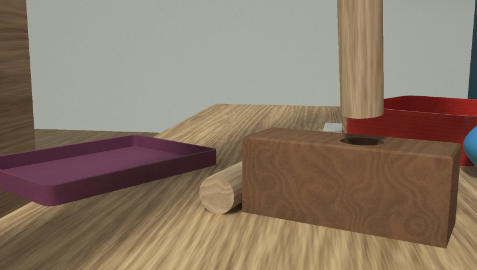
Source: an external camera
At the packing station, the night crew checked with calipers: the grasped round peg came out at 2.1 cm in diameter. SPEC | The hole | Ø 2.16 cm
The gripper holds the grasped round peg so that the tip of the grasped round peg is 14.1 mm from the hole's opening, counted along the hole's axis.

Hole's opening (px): (361,141)
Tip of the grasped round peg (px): (361,113)
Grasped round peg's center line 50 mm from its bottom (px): (360,11)
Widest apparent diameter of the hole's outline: 44 px
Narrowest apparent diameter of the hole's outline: 8 px
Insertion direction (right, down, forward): [0.00, 0.99, 0.17]
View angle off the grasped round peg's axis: 76°
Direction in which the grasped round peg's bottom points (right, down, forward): [0.08, 0.96, 0.26]
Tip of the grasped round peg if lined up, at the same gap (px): (363,113)
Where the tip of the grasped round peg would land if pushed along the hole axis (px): (360,141)

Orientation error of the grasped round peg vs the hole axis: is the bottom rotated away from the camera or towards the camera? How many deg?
Away, 7°

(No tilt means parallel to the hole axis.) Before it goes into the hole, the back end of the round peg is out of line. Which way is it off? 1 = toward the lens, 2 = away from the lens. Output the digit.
1

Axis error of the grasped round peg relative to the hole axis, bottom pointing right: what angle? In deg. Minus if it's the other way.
4

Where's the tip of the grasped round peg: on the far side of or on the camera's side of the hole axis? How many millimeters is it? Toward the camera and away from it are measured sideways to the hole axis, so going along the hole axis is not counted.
Hard to tell from this view: probably between 8 mm to the camera's side and 5 mm to the far side. A closer look or another angle would help.
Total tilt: 8°
